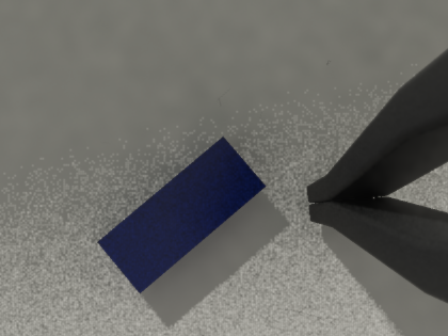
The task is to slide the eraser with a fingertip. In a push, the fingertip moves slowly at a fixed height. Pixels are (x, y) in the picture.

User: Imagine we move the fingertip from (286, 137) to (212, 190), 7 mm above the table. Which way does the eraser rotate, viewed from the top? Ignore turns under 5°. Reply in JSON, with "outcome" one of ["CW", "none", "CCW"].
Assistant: {"outcome": "none"}
